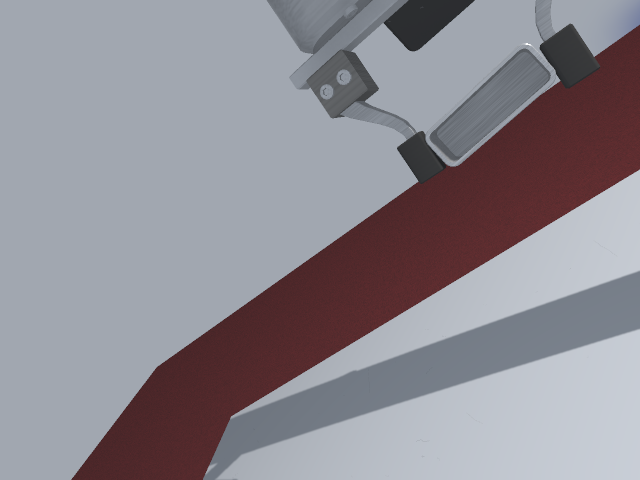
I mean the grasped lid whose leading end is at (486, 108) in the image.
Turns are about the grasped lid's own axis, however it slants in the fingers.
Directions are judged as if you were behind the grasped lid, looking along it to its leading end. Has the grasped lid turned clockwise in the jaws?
yes
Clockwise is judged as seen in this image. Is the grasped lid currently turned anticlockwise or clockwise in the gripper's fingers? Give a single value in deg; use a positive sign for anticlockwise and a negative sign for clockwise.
8
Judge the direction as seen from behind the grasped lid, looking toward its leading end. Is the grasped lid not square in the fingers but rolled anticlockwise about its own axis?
no
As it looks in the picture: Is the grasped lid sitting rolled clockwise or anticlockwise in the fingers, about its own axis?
anticlockwise
